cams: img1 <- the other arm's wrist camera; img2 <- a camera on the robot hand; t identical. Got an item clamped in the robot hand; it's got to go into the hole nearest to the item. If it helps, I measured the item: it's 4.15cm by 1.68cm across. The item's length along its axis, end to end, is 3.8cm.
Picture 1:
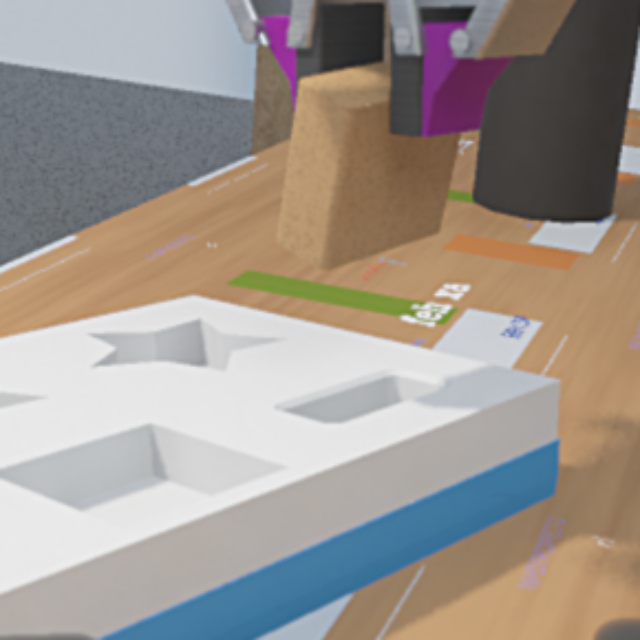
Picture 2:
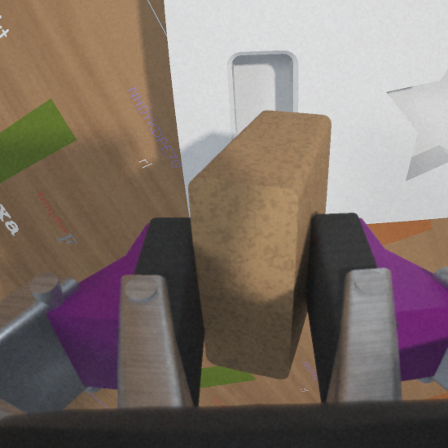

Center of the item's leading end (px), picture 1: [360, 236]
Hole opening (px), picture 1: [365, 394]
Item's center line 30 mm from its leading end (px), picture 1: [382, 116]
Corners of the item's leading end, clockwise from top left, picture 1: [272, 240], [393, 203], [442, 232], [323, 272]
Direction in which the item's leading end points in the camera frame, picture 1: [-0.17, 0.80, 0.58]
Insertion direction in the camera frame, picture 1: [-0.01, 0.94, 0.34]
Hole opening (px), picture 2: [264, 122]
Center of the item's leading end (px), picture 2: [292, 194]
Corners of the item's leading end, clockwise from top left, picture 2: [259, 109], [332, 115], [320, 268], [259, 258]
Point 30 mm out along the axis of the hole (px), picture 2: [268, 167]
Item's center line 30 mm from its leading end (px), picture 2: [257, 266]
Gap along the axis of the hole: 37.1 mm
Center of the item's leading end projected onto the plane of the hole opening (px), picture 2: [281, 133]
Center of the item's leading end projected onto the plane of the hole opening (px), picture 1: [359, 386]
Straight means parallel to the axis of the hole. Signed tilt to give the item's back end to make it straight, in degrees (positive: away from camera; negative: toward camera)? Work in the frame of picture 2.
+7.5°
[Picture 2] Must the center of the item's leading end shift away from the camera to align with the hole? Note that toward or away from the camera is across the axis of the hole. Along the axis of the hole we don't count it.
No
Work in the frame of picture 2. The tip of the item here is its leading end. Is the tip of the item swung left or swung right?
It's swung right.
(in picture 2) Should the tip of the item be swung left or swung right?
It should be swung left.
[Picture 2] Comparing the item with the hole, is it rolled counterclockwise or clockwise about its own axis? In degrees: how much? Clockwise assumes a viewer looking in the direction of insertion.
Clockwise, 1.1°
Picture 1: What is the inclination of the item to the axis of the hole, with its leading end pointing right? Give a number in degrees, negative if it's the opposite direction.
-9.4
